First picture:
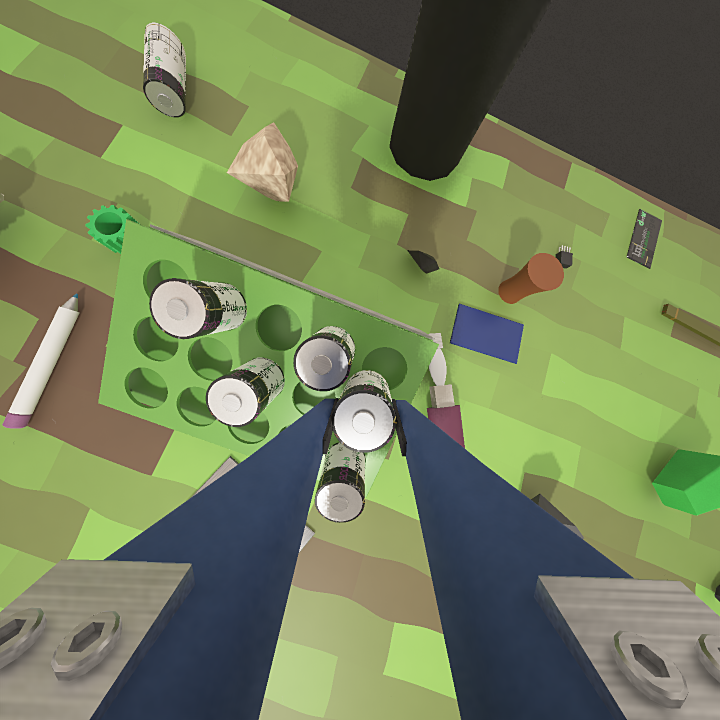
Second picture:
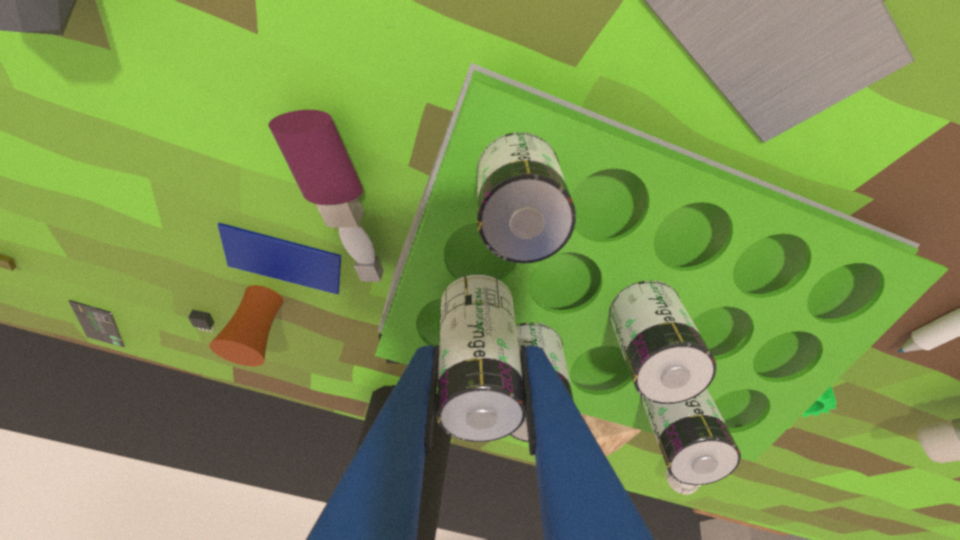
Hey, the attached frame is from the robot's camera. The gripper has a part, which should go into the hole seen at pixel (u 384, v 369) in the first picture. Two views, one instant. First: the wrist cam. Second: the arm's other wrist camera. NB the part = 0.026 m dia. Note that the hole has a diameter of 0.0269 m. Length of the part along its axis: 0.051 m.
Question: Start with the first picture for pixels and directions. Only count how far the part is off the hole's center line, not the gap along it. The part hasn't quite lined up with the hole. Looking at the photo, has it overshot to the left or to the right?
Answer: It has overshot to the left.
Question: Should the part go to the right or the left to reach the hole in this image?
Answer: The right
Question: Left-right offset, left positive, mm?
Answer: 11.7 mm
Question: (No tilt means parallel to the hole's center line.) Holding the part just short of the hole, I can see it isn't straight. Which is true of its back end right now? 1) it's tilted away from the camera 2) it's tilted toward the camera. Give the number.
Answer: 2
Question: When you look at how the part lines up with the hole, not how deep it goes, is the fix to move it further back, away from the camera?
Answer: No
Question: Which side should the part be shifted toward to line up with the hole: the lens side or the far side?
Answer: the lens side
